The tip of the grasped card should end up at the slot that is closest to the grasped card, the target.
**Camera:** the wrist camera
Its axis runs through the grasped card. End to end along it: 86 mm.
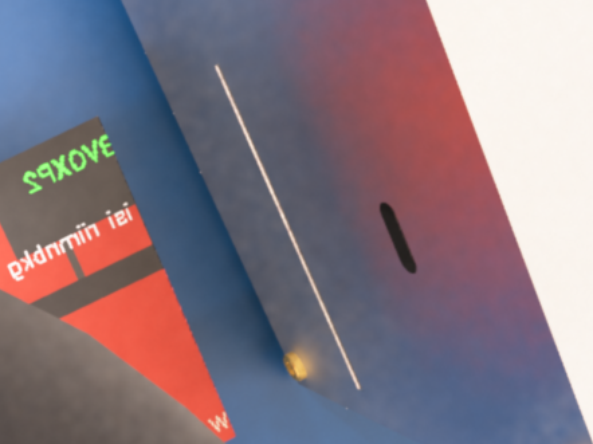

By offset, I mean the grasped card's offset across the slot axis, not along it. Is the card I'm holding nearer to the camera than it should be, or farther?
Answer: It's farther than it should be.
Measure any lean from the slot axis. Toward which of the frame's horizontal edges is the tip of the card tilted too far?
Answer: Toward the bottom edge
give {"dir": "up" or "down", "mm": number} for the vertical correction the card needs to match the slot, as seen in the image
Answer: {"dir": "down", "mm": 2.2}
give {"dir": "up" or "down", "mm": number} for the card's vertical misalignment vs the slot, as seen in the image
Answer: {"dir": "up", "mm": 2.2}
